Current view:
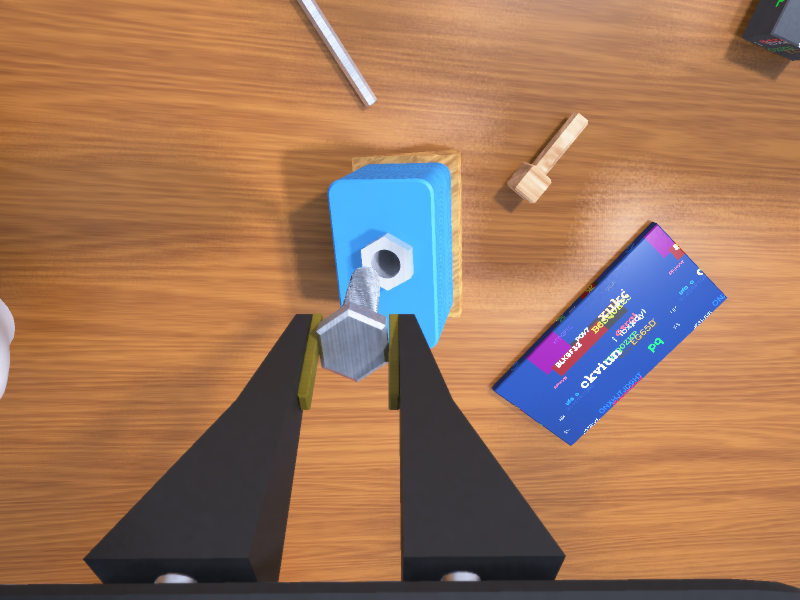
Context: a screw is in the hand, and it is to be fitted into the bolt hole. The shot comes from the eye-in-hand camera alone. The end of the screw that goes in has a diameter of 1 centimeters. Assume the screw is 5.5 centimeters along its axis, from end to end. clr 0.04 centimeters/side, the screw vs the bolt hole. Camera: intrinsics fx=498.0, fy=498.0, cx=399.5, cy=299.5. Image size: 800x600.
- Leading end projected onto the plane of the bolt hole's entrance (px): (378, 265)
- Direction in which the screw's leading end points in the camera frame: [-0.01, -0.32, 0.95]
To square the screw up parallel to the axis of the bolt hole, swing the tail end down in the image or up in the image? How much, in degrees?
Down, 6 deg
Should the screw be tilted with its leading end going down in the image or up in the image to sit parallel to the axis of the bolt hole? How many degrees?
Up, 6 deg
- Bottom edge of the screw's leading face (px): (365, 294)
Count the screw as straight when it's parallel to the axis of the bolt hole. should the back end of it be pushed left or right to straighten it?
left
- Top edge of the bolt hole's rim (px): (385, 249)
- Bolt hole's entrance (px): (385, 264)
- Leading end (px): (365, 280)
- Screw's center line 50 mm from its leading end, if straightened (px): (300, 356)
